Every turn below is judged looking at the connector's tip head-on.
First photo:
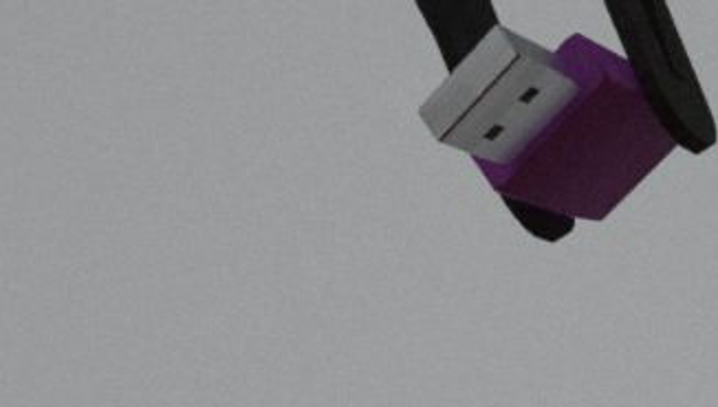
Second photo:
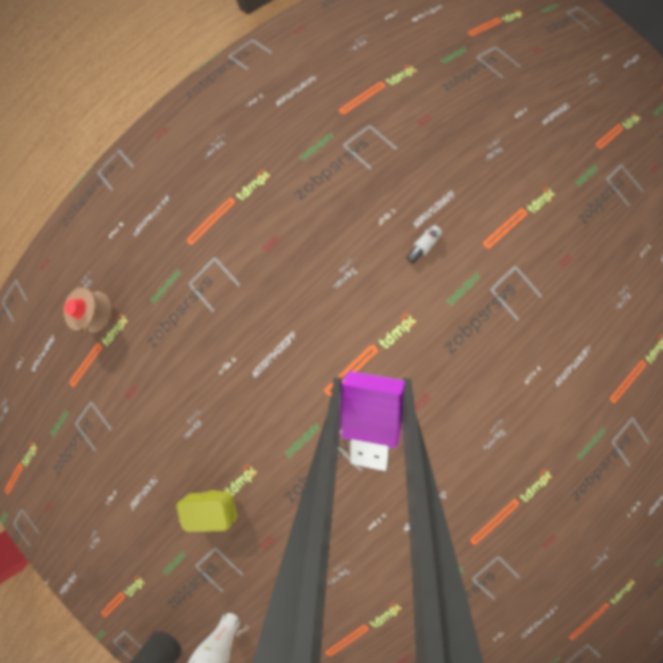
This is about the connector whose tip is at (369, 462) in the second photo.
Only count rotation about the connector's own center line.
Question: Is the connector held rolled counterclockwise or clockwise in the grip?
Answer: Counterclockwise
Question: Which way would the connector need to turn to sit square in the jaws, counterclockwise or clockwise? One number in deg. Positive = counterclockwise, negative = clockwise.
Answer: -13
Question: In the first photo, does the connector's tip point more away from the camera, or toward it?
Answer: Toward
